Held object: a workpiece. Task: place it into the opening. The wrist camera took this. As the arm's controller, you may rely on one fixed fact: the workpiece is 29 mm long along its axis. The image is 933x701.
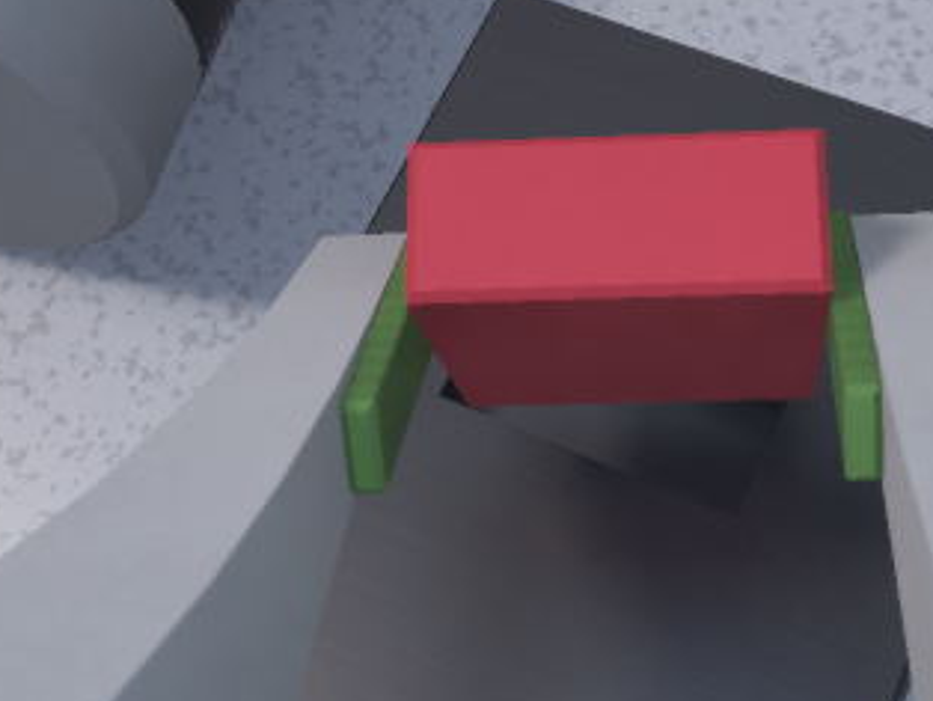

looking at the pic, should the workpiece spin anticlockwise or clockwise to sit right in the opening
clockwise
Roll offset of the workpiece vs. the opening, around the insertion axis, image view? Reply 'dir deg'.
ccw 24.6
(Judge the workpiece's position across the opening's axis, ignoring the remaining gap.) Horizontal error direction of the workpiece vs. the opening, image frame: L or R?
R
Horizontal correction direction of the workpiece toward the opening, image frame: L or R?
L
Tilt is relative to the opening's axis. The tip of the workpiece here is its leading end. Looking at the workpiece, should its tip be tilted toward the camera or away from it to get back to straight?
toward
